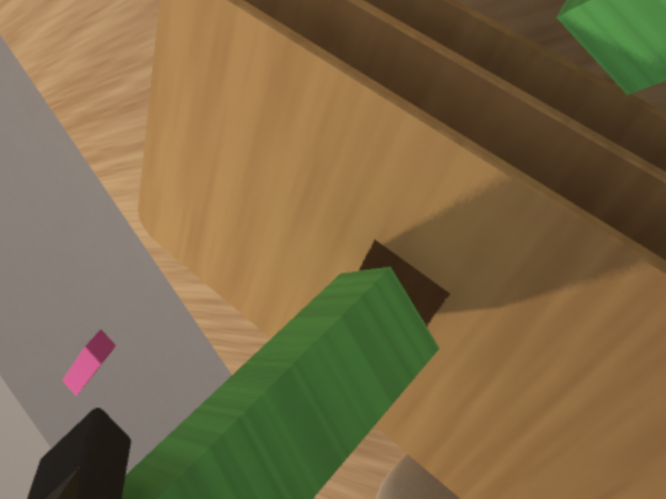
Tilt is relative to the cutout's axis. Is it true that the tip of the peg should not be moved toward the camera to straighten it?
No

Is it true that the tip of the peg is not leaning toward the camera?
Yes

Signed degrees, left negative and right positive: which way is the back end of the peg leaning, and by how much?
-11°

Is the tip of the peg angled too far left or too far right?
Too far right

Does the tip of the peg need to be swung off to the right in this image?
No.

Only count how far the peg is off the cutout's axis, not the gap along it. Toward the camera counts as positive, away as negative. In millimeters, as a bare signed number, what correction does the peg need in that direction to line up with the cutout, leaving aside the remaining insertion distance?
-1.4

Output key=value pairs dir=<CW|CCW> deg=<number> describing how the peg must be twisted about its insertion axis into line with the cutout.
dir=CCW deg=28

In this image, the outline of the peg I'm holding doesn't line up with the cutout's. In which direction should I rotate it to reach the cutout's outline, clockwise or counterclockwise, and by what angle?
Counterclockwise, 28°.
